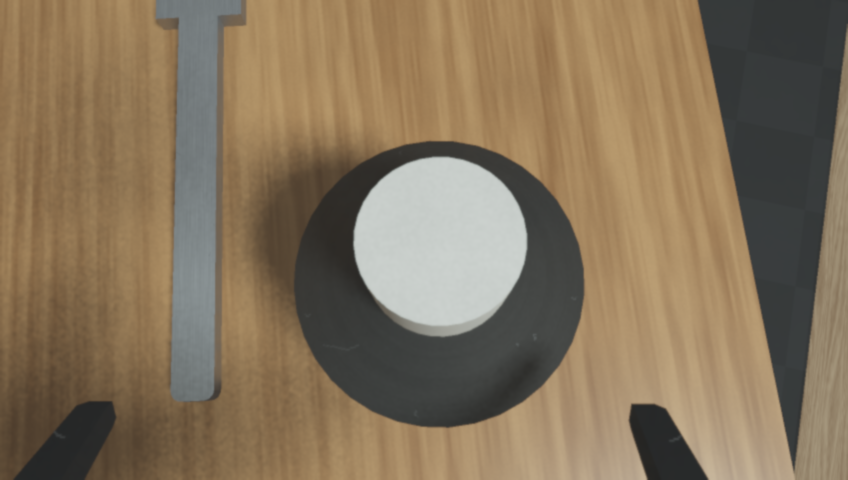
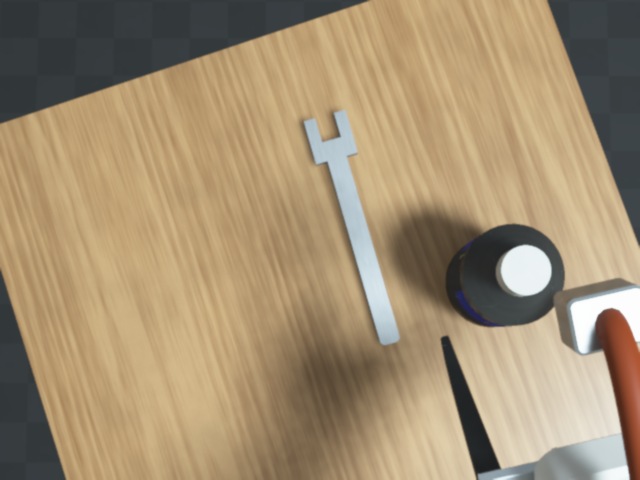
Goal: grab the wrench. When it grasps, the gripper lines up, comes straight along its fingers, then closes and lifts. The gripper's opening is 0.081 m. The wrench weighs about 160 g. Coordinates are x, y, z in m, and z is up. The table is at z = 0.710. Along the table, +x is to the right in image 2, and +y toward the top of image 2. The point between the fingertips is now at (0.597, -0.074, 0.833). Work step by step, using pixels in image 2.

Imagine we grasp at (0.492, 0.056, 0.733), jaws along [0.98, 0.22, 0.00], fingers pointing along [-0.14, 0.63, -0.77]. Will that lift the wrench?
Open fingertips: (271, 143) and (388, 117)
Their height above the table: 0.023 m
Way in: clear.
Between the pads: nothing. They close 0.018 m short of it.
Answer: No.
